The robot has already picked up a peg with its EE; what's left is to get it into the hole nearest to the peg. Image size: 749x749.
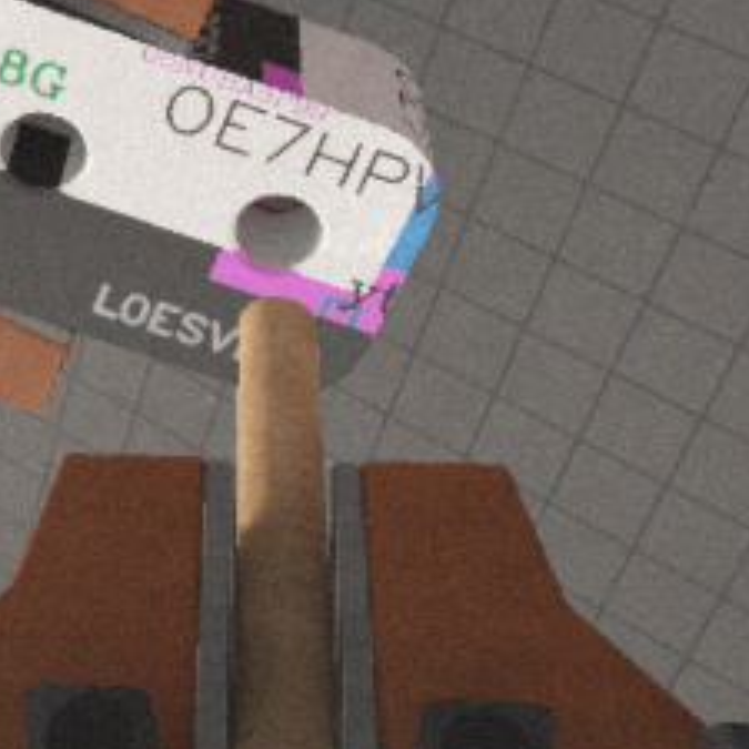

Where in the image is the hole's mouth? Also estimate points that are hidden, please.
(278, 234)
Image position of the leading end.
(277, 324)
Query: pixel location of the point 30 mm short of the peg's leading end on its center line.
(285, 671)
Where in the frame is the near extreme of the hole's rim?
(278, 197)
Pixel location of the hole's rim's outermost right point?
(323, 235)
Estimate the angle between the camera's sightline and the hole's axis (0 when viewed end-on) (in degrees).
35.5 degrees
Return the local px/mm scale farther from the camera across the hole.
8.9
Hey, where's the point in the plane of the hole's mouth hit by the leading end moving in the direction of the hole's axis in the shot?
(276, 203)
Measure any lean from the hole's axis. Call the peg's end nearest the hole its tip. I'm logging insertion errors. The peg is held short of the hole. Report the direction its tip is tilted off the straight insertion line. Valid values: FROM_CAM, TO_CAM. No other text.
TO_CAM
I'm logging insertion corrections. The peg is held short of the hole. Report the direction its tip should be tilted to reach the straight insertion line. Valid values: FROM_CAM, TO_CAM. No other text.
FROM_CAM
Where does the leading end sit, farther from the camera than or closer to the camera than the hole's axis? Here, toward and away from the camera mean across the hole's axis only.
closer
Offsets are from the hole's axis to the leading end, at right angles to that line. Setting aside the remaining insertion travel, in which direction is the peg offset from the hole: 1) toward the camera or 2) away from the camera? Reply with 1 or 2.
1
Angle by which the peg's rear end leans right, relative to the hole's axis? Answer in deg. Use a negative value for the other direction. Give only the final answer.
+0.6
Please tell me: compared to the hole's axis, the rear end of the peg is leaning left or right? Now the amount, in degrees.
right, 0.6 degrees
